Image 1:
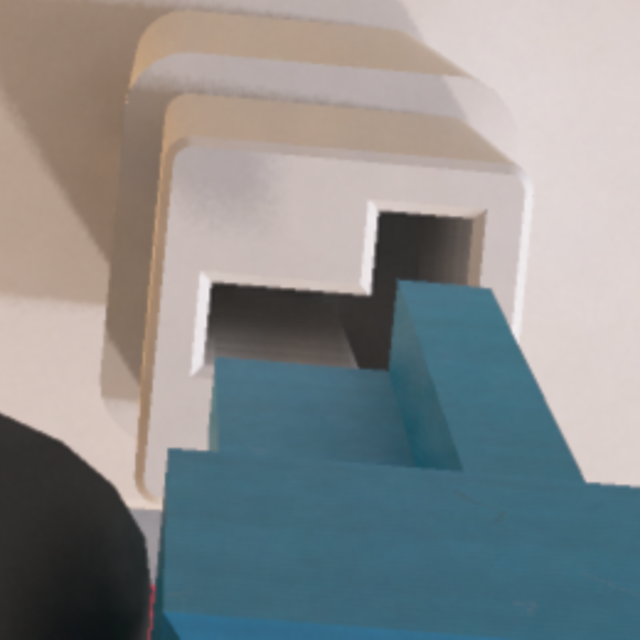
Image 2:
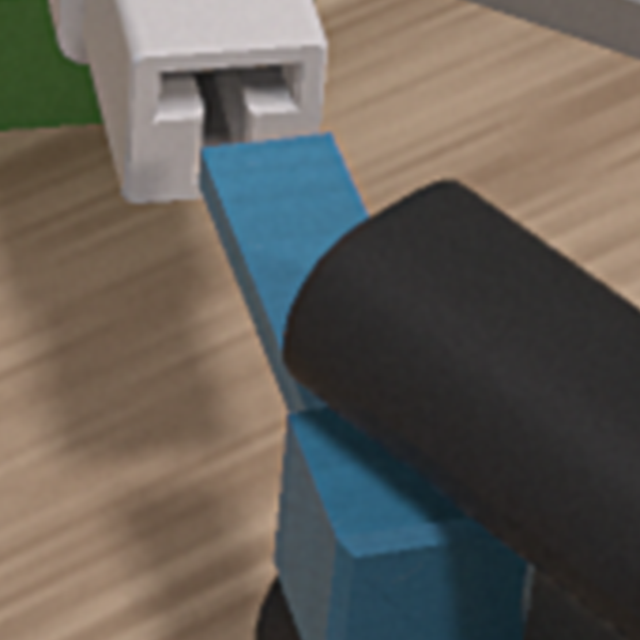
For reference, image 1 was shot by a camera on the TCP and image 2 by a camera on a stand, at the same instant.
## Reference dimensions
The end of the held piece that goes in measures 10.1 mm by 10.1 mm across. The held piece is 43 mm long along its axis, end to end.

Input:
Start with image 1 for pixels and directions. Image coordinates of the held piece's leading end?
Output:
(343, 403)
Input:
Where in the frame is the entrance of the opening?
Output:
(334, 336)
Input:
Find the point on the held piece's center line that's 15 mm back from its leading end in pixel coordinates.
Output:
(371, 534)
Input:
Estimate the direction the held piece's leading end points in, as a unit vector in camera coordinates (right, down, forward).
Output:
[-0.04, -0.12, 0.99]
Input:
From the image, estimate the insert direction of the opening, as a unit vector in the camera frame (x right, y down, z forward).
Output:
[-0.05, -0.04, 1.00]
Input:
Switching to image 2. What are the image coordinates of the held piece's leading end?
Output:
(260, 188)
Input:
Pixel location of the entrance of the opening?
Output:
(225, 124)
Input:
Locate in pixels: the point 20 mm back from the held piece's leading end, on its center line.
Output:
(335, 369)
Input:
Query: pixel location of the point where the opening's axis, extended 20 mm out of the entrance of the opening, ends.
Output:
(277, 300)
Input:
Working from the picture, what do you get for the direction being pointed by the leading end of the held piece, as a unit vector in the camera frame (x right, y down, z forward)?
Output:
[-0.24, -0.57, 0.79]
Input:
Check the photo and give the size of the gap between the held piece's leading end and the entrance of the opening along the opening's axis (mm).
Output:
7.6
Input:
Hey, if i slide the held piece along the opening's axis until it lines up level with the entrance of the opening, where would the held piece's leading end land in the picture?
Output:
(240, 124)
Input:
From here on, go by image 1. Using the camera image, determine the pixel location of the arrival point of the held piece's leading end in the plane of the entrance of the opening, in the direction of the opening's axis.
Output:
(331, 365)
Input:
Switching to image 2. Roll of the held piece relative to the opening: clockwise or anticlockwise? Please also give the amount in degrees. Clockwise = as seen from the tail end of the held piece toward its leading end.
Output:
0°
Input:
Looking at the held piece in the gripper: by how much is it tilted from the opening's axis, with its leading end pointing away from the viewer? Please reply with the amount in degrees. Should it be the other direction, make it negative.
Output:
-1
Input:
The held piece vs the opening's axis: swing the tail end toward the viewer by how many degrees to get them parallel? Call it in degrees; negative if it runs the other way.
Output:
1
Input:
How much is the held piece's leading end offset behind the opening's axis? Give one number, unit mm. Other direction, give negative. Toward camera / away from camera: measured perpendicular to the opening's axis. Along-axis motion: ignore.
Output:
0.4
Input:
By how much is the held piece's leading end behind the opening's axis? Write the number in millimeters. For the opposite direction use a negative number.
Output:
0.4
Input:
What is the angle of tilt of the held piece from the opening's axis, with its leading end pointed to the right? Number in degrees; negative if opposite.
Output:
-4
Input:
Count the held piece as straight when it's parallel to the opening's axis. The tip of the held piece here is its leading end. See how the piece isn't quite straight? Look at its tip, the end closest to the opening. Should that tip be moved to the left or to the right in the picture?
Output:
Right
